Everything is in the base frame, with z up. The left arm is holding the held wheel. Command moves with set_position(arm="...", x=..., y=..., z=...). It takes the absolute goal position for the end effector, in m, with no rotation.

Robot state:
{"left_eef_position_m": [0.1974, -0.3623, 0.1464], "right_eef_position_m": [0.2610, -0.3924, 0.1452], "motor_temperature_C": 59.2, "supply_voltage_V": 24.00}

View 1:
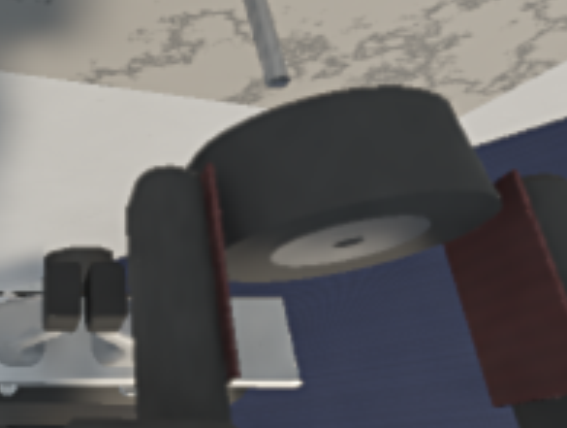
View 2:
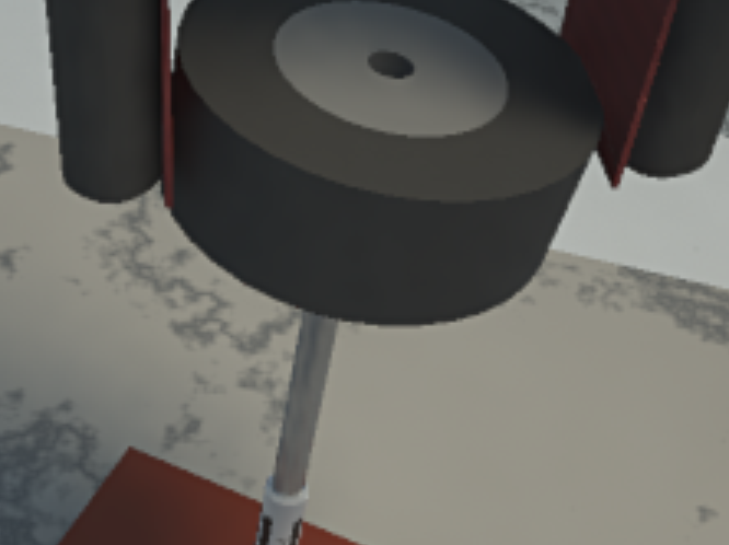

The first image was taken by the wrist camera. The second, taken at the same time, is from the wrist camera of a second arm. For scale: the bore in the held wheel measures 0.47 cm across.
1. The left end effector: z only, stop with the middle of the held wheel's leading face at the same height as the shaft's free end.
set_position(arm="left", x=0.1974, y=-0.3623, z=0.1338)
